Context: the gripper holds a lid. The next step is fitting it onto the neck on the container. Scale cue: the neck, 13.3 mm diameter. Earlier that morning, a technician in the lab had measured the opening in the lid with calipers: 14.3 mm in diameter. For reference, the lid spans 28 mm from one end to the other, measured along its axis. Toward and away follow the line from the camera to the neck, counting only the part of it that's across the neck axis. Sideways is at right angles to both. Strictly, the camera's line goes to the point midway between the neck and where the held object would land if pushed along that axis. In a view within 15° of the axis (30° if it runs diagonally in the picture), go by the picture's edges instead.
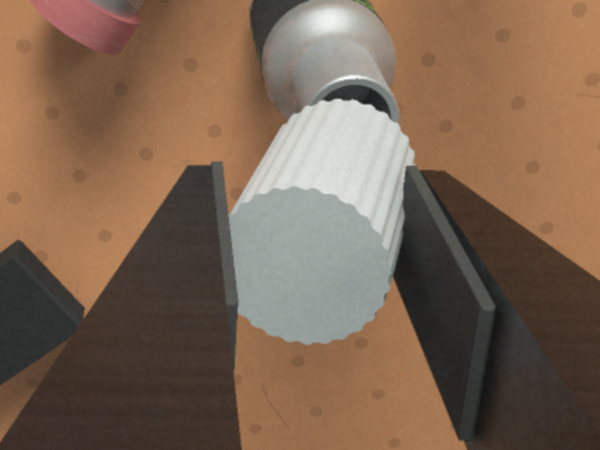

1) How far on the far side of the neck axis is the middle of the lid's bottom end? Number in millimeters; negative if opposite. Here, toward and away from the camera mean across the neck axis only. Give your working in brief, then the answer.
Leading end at (341, 168), neck at (351, 122)
Gap along the axis ≈ 12.1 mm
Pushed straight on, it lands at (329, 134)
Its miss has a component of 3.9 px to the far side
Scale that way ≈ 6.6 px/mm
Offset = 3.9 / 6.6 = 0.6 mm
Answer: 0.6
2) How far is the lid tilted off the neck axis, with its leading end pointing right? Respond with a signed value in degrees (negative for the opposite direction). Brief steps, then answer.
Leading end at (341, 168)
20 mm back along its center line: (314, 235)
If it were straight, that would be at (366, 238)
The difference has a component of 47.1 px left
At about 8.89 px/mm, that's 47.1 / 8.89 = 5.3 mm
Its back end leans asin(5.3 / 20) = 15° that way, so its leading end points right
Answer: 15
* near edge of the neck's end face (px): (335, 80)
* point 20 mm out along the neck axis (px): (376, 180)
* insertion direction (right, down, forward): [0.01, -0.45, 0.89]
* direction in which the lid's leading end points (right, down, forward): [0.30, -0.43, 0.85]
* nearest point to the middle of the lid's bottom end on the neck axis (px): (365, 155)
